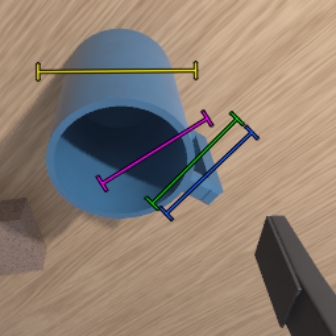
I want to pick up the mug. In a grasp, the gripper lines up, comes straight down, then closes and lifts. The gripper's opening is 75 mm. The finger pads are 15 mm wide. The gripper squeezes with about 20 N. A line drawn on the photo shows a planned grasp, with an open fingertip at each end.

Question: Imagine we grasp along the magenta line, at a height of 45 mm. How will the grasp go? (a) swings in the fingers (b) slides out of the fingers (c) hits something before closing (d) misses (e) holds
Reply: e
